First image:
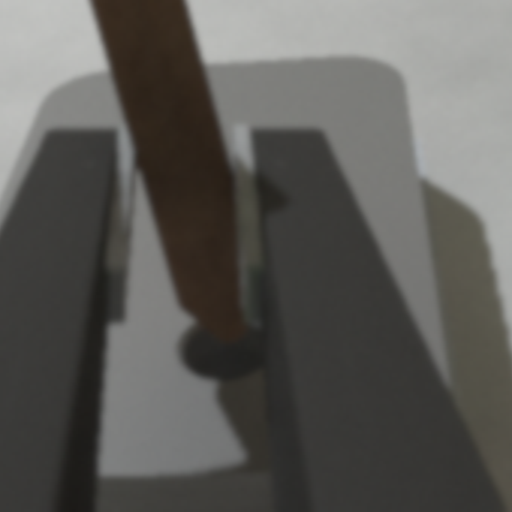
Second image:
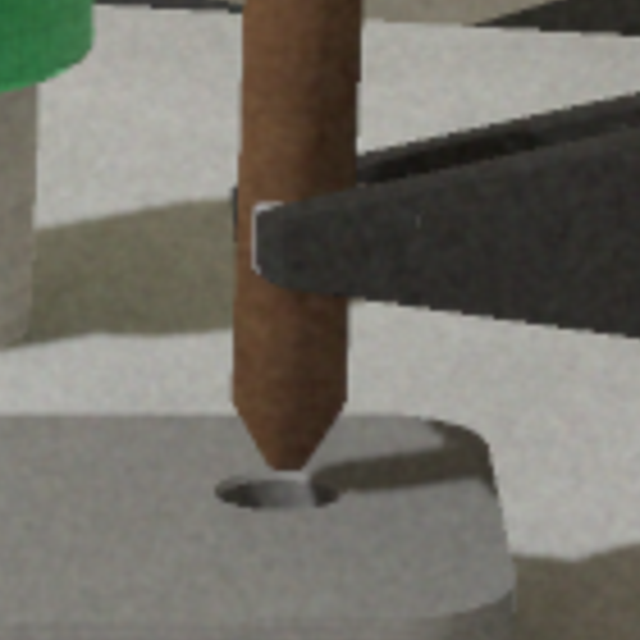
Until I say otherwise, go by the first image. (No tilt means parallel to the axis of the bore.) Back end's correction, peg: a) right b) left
a
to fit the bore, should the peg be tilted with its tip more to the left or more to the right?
left
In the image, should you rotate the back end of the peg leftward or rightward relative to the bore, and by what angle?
Rightward, 7.5°
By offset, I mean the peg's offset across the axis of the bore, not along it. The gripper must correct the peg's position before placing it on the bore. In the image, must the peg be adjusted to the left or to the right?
To the left
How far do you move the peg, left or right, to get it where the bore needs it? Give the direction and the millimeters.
0.7 mm left
